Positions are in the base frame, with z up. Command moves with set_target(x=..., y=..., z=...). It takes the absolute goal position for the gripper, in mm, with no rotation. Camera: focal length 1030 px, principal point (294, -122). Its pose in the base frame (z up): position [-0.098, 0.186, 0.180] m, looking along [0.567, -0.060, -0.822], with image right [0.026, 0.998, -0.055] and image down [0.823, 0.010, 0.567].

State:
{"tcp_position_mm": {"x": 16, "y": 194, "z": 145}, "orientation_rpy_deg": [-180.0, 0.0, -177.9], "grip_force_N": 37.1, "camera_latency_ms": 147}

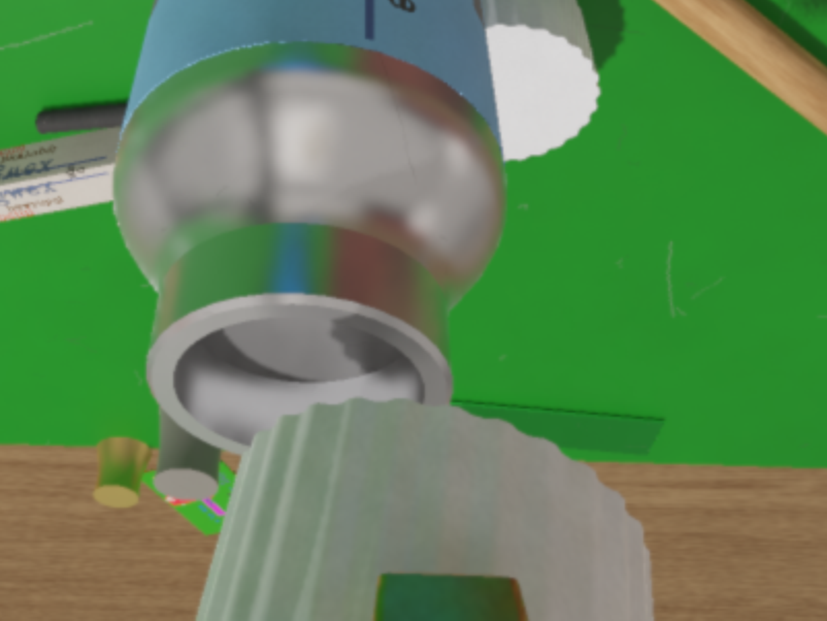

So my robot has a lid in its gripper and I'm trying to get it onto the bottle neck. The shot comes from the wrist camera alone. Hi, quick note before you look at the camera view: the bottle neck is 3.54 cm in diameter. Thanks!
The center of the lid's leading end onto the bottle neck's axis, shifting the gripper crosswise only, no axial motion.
set_target(x=16, y=179, z=145)
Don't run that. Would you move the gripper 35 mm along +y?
set_target(x=16, y=229, z=145)
